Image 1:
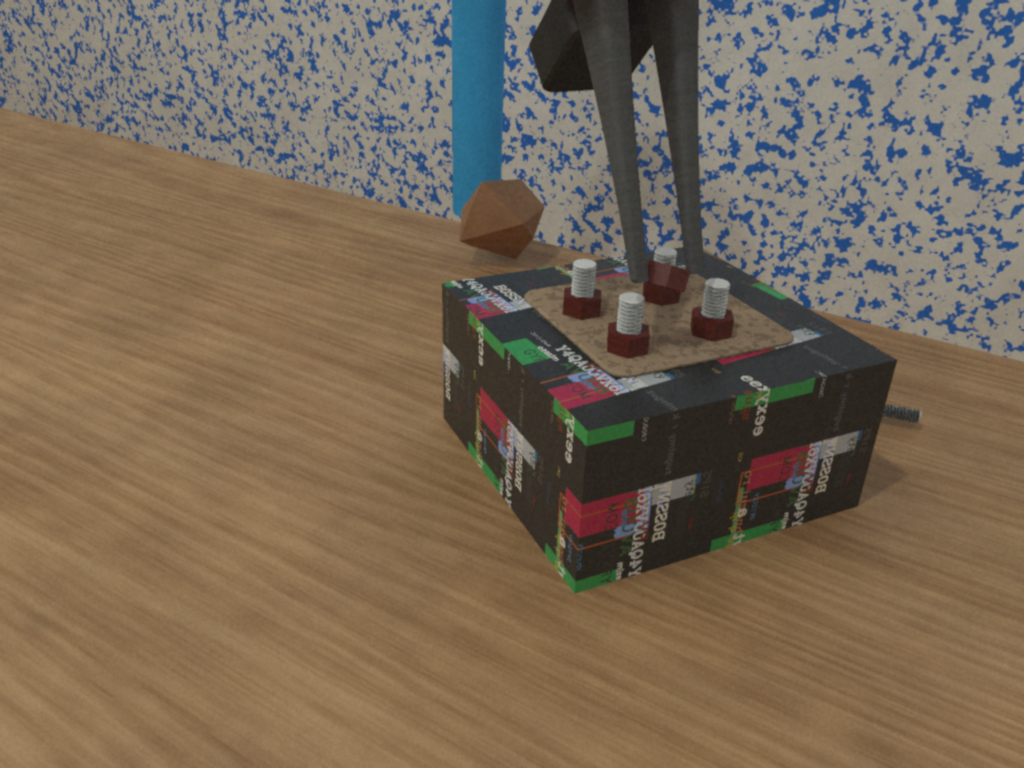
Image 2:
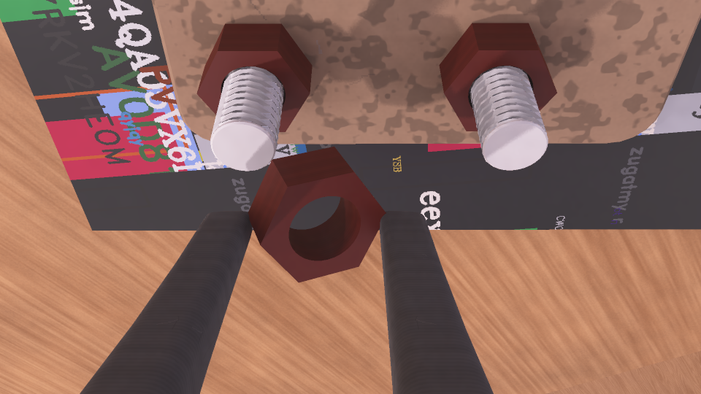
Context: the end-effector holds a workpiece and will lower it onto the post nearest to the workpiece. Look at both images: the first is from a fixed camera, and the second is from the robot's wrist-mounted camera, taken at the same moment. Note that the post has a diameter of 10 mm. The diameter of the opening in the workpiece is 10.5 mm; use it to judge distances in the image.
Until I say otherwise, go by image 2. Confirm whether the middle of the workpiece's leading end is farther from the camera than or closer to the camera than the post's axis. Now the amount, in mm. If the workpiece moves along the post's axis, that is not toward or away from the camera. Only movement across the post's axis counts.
3.9 mm farther

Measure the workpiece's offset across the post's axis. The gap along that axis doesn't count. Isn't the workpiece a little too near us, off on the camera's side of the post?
No

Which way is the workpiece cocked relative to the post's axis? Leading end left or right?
Left

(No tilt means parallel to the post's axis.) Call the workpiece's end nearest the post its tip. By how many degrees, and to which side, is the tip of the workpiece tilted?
18° to the left

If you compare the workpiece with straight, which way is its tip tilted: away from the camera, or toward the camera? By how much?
Away from the camera, 17 degrees

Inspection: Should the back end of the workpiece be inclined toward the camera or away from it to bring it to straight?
The back end should be inclined 17° away from the camera.
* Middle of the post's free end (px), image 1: (632, 297)
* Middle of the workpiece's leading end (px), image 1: (662, 287)
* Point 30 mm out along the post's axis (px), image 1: (639, 222)
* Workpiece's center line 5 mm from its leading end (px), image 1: (666, 274)
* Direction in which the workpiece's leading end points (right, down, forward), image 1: [-0.25, 0.96, 0.14]
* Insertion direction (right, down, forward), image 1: [-0.03, 0.87, 0.50]
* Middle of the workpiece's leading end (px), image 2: (307, 199)
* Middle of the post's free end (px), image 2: (243, 148)
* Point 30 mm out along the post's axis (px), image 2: (211, 317)
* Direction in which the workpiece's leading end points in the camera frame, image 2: [-0.35, -0.49, 0.80]
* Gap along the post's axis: 5.1 mm
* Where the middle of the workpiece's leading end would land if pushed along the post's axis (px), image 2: (309, 176)
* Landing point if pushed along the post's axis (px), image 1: (661, 299)
